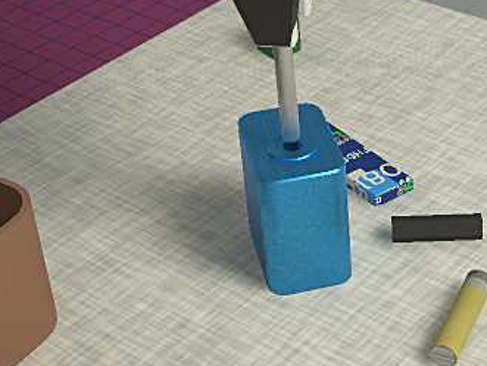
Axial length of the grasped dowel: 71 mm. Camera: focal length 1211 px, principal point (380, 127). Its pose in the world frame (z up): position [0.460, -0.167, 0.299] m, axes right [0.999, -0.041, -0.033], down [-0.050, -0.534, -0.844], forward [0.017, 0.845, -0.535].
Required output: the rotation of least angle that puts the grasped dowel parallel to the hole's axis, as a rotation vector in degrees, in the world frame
[-1, 0, 0]

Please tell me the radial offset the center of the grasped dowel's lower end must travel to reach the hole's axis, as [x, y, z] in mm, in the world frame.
[0.4, -0.8, 0.0]

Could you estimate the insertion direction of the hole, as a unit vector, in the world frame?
[0.00, 0.00, -1.00]

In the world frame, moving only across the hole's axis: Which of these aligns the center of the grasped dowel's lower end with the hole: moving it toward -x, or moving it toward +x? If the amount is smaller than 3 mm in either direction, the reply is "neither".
neither

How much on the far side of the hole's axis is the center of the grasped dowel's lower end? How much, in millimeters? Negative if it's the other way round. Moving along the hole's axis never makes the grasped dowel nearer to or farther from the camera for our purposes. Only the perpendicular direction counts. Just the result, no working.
0.9

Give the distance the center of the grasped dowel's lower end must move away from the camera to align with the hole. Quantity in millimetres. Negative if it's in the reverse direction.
-0.9

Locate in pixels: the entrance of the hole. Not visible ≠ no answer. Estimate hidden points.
(292, 145)

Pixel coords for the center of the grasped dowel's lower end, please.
(291, 141)

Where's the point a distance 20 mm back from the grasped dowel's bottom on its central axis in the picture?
(287, 95)

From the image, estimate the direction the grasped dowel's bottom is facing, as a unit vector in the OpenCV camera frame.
[0.04, 0.83, 0.55]

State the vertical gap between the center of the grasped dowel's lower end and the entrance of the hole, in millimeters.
1.2

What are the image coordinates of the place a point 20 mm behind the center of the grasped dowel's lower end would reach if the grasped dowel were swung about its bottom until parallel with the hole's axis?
(287, 95)

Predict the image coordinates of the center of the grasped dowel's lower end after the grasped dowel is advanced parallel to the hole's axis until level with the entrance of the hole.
(291, 144)
